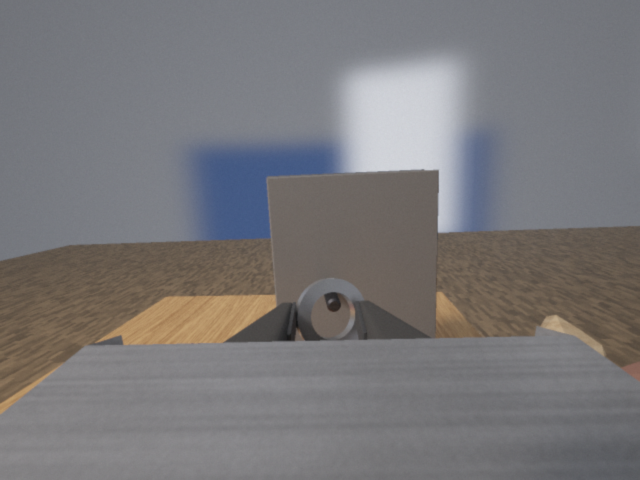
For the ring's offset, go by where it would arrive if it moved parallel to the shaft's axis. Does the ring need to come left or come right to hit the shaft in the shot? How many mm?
Right, 3.0 mm
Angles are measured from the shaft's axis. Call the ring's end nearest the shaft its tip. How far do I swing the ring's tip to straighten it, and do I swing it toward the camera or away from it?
11°, toward the camera
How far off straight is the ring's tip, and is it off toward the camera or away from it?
11°, away from the camera
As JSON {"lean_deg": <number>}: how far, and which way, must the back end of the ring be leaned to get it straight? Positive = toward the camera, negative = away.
{"lean_deg": -11}
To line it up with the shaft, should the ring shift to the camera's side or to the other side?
the other side
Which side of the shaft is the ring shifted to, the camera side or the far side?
The camera side, 7.5 mm.
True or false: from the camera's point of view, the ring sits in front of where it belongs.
True
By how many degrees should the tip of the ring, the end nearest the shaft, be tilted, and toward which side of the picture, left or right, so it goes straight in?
18° to the right
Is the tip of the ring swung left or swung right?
It's swung left.
